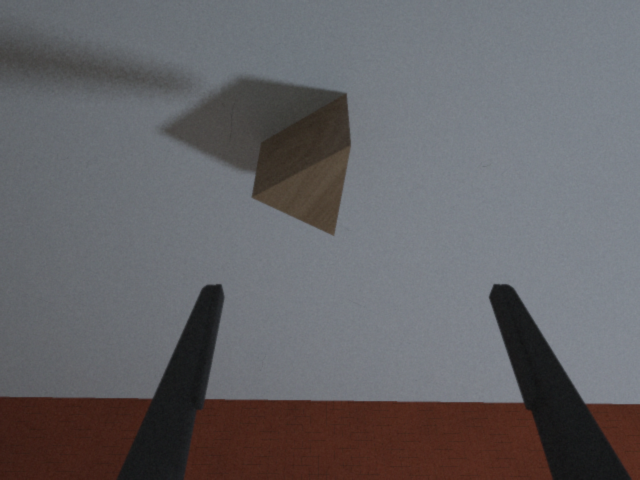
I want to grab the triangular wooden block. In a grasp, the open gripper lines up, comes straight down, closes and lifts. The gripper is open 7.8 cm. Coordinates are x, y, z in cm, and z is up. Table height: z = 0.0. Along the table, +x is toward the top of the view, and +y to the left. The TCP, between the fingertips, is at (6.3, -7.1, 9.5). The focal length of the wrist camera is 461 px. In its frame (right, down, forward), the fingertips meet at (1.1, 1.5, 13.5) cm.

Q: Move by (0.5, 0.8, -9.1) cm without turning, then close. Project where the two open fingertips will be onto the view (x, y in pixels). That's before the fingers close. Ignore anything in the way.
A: (235, 117) and (417, 117)

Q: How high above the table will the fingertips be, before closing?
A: 0.4 cm

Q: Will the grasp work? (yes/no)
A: yes

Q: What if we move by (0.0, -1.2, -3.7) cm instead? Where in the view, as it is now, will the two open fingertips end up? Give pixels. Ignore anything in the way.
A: (275, 209) and (498, 208)

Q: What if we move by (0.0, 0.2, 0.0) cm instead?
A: (217, 289) and (484, 289)

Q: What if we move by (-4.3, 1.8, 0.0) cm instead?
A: (191, 368) and (409, 368)

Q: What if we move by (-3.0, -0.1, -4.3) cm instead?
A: (252, 255) and (444, 255)

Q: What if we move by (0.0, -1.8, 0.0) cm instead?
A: (286, 290) and (554, 289)

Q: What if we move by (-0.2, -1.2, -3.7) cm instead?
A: (275, 213) and (495, 212)
